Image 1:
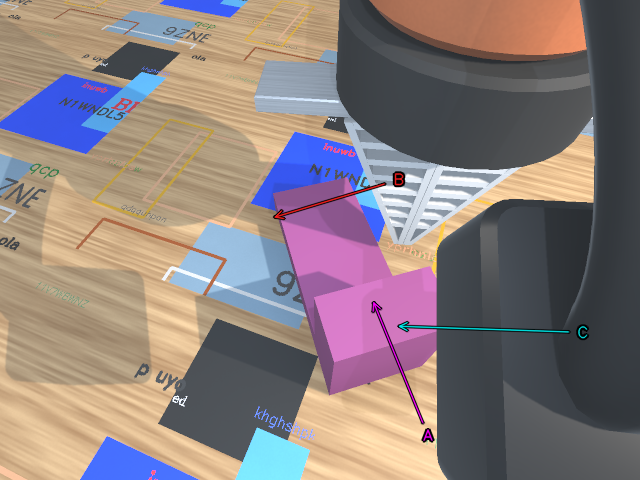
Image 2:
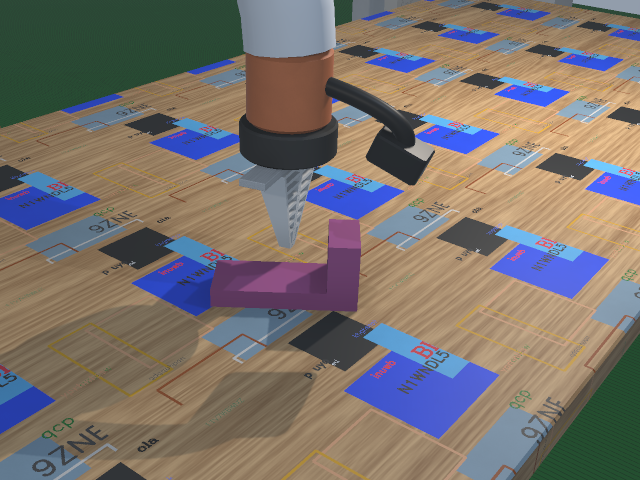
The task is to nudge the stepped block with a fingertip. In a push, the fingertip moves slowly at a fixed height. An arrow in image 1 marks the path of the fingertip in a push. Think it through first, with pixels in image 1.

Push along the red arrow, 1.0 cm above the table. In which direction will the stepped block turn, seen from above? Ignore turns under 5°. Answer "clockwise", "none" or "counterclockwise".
Center of mass: (351, 288)
Path: (384, 183) to (275, 217)
Looking along the push, its line passes 6.2 cm right of the center of mass.
Pushing on the right turns it counterclockwise.
Answer: counterclockwise
